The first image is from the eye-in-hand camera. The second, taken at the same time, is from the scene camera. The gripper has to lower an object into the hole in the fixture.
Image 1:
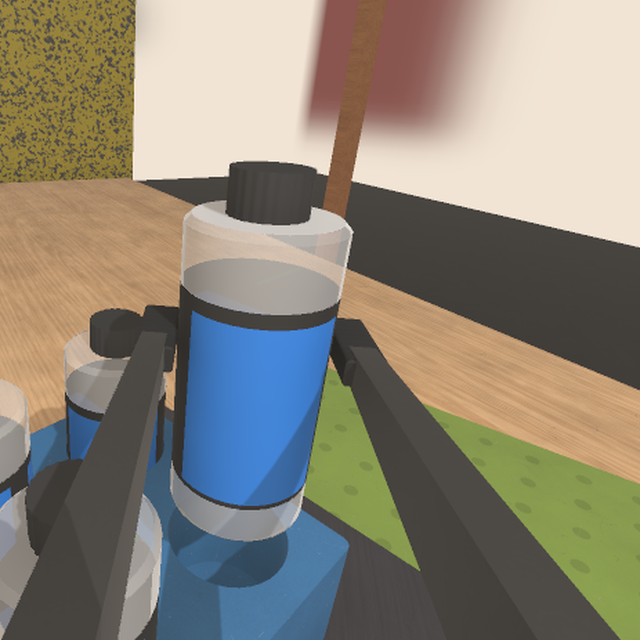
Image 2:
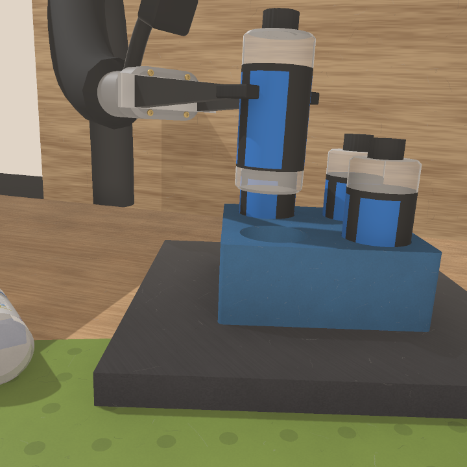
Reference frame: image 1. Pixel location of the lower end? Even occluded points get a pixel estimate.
(234, 491)
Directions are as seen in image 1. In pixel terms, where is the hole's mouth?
(227, 532)
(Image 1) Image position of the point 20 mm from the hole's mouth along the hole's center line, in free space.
(233, 491)
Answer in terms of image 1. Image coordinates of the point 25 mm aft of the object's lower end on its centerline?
(241, 429)
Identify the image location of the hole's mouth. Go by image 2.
(273, 233)
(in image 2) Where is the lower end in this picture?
(268, 189)
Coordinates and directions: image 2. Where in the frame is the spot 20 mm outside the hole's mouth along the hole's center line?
(275, 202)
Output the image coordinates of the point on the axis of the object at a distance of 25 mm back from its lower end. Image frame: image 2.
(271, 149)
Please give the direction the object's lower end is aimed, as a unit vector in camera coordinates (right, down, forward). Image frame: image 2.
[-0.06, 0.97, 0.24]
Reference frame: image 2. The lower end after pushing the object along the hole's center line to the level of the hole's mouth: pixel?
(265, 230)
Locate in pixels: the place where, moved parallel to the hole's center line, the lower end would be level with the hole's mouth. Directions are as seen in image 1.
(226, 551)
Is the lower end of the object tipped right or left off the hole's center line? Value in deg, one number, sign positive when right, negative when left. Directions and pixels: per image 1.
0.7
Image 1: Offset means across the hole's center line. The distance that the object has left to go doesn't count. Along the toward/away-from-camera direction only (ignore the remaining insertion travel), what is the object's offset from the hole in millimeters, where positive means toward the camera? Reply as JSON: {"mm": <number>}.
{"mm": 7.9}
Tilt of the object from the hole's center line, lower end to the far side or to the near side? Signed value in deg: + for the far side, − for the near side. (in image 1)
-0.3
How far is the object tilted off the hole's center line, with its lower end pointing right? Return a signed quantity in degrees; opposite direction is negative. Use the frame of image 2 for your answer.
-0.8
